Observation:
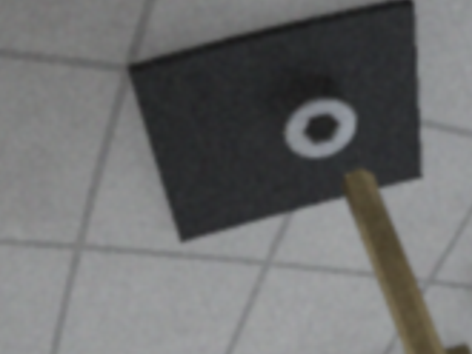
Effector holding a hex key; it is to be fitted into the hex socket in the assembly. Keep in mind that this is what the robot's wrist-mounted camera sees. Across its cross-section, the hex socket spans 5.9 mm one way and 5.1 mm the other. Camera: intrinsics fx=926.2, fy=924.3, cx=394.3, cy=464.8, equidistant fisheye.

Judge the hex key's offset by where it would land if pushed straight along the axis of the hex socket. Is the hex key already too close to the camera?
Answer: No
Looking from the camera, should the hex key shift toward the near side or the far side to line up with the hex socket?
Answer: Near side
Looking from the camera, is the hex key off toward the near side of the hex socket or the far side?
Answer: Far side
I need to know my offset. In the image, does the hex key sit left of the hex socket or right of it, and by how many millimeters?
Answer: Right of it, 1.5 mm
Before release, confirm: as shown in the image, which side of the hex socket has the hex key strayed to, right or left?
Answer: Right
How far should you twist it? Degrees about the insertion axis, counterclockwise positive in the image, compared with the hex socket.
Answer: -14
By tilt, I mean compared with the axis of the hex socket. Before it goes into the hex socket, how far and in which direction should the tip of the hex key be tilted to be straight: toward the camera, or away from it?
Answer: 13° away from the camera
